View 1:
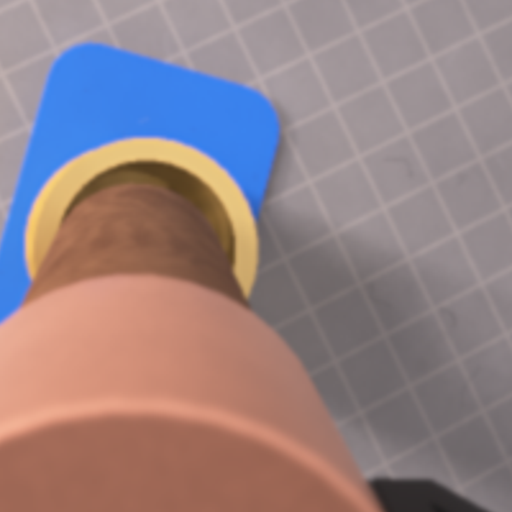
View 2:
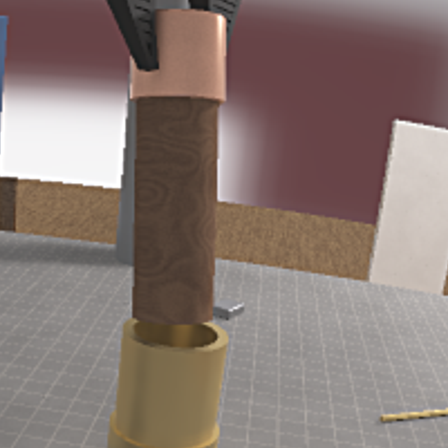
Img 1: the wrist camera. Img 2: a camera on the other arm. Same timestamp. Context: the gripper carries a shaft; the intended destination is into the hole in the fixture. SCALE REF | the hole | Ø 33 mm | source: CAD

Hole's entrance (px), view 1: (146, 250)
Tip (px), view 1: (136, 271)
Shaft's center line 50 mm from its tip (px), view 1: (135, 356)
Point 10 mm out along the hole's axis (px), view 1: (153, 252)
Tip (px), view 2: (172, 317)
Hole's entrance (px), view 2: (175, 331)
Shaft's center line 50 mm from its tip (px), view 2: (175, 187)
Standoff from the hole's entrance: 4.1 mm
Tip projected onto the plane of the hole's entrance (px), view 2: (171, 327)
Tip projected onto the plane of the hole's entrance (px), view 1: (133, 270)
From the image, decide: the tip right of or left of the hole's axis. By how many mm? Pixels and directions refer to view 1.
Left, 2.4 mm
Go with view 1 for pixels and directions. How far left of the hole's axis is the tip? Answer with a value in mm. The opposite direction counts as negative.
+2.4
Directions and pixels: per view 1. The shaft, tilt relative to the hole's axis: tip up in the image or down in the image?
Up
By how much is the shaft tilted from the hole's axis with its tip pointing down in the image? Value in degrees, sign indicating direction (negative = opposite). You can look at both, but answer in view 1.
-9
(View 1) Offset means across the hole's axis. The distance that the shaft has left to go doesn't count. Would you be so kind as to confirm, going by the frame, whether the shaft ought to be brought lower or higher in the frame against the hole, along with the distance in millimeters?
Higher, 3.6 mm
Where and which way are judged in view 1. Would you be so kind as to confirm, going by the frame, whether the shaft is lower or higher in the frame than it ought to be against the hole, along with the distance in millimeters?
Lower, 3.6 mm
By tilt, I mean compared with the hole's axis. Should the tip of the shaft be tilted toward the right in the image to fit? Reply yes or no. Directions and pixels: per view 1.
no
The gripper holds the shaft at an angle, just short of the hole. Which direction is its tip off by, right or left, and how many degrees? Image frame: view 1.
Right, 6 degrees
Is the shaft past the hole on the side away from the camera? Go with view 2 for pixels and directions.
Yes
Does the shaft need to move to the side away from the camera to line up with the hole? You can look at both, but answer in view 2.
No
